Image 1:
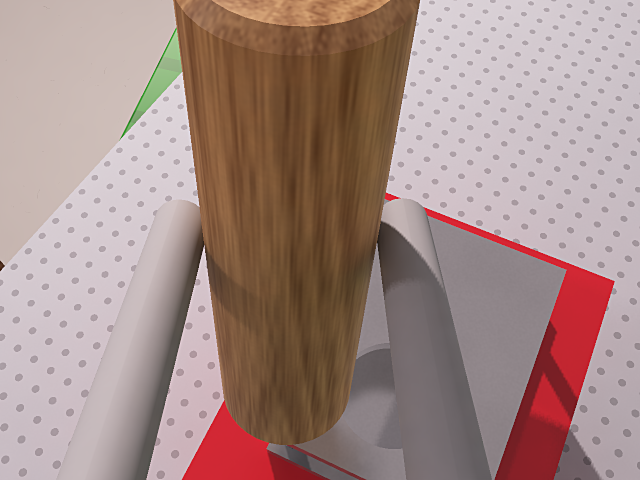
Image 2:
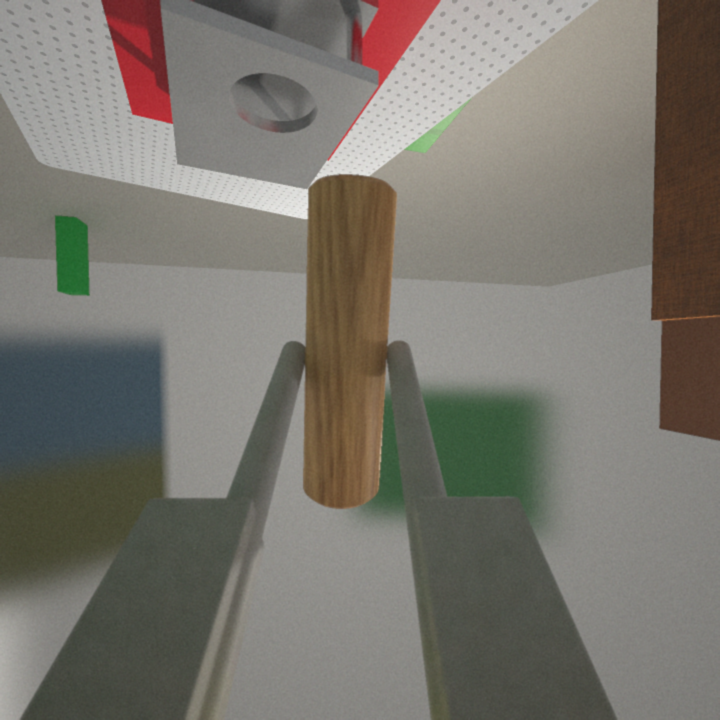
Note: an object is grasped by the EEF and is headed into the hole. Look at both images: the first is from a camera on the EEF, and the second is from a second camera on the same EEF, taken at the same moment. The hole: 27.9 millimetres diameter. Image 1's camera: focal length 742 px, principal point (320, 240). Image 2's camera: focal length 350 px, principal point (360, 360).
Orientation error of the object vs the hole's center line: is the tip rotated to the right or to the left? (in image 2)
right
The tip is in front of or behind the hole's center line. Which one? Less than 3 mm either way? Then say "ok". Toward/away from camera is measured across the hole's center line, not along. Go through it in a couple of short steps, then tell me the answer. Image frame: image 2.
Image 2: tip at (353, 186), hole at (274, 106)
Image 1: tip at (286, 387), hole at (392, 394)
Let g be the gap along the axis, d the offset away from image 2's camera, and s the offset to the right in image 2
s ≈ 24.6 mm
In image 2 it looks 17.3 mm out along the axis: 0.83 g + 0.55 d - 0.06 s = 17.3
In image 1 it looks -5.4 mm out along the axis: 0.29 g + 0.94 d - 0.17 s = -5.4
Solving: g = 29.5 mm, d = -10.4 mm
Answer: in front
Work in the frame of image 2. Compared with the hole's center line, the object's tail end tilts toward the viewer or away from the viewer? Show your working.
If it were straight, the object would be seen about 65° from end-on
It's seen about 75° from end-on
Its tail end leans 75 - 65 = 10° away from the viewer, so its tip points toward the viewer
Answer: away
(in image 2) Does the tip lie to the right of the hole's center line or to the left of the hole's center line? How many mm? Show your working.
Tip at (353, 186), hole at (274, 106)
Gap along the axis ≈ 29.2 mm
Pushed straight in, it lands at (352, 90)
Its miss has a component of 78.3 px to the right
Scale that way ≈ 3.19 px/mm
Offset = 78.3 / 3.19 = 24.5 mm
Answer: right, 24.5 mm
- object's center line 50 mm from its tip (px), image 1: (290, 252)
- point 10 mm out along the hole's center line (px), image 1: (395, 382)
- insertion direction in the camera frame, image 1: [0.01, 0.47, 0.88]
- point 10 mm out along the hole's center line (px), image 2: (274, 137)
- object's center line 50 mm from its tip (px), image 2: (346, 345)
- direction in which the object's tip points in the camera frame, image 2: [0.05, -0.98, -0.19]
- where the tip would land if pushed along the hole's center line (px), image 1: (291, 421)
